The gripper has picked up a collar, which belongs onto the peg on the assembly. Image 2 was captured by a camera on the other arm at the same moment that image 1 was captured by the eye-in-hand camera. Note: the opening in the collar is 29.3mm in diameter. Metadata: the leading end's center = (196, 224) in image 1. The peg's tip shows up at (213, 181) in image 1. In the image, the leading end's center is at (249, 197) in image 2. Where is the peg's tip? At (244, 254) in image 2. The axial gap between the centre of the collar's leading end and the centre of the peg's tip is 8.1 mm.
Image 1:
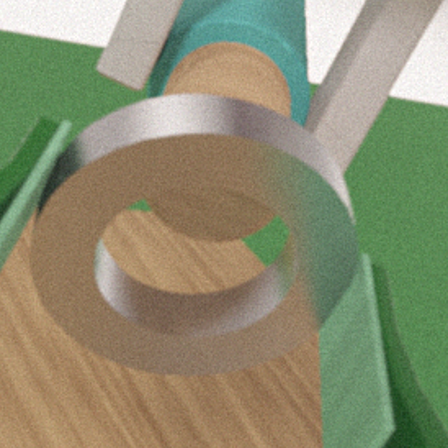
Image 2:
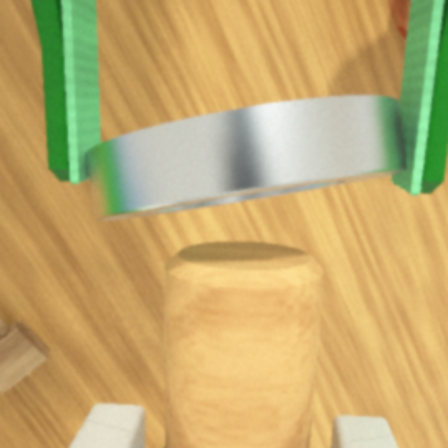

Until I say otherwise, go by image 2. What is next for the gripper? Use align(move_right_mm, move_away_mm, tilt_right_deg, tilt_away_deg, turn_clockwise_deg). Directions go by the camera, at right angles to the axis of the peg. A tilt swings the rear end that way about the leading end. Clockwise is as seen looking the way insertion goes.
align(-0.3, -4.1, 11, -9, 0)
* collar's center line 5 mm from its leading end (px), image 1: (196, 245)
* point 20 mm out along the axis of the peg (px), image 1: (201, 240)
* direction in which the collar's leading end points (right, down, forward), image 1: [-0.10, -0.61, 0.79]
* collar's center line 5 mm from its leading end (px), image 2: (244, 164)
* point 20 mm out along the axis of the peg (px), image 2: (250, 116)
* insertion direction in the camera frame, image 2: [-0.03, 0.94, 0.33]
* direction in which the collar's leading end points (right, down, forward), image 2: [0.16, 0.97, 0.17]
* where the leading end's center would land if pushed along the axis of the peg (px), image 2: (247, 248)
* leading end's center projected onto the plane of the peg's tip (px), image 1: (200, 200)
